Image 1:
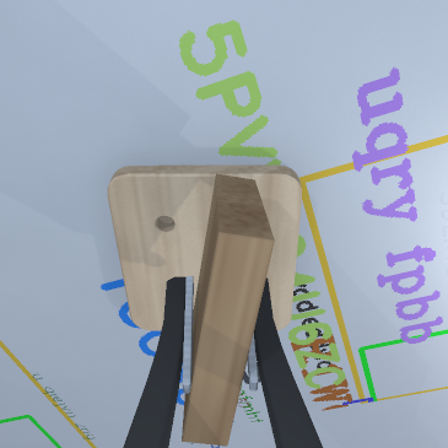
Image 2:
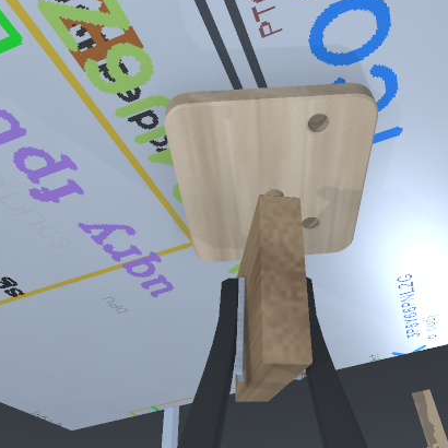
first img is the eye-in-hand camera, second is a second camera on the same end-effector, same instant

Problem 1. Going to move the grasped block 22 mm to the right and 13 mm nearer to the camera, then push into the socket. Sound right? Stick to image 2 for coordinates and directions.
Not yet. Swing the grasped block's tail end 5° to the right and 12° nearer to the camera, pivoting on its leading end. Roll it 11° anticlockwise, as seen from its tail end. Then make that move, and slide it straight in.
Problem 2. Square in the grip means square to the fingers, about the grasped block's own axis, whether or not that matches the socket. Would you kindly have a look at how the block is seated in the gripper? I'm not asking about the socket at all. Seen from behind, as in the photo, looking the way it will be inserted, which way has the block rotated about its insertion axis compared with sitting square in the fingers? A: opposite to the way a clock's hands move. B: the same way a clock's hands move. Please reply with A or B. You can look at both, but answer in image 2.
B
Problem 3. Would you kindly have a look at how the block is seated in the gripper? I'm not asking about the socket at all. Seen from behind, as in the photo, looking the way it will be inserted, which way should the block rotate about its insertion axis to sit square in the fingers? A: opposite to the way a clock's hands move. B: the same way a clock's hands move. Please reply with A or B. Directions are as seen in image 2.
A
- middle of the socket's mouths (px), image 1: (170, 274)
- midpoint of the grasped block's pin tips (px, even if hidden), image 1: (219, 255)
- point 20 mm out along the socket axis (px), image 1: (164, 308)
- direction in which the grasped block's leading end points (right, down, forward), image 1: [-0.03, -0.40, 0.92]
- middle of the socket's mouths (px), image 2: (314, 180)
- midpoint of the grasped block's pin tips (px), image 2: (262, 229)
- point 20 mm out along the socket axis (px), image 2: (323, 218)
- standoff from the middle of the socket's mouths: 8 mm
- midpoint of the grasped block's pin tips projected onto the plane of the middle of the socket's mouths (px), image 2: (261, 214)
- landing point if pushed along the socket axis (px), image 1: (220, 242)
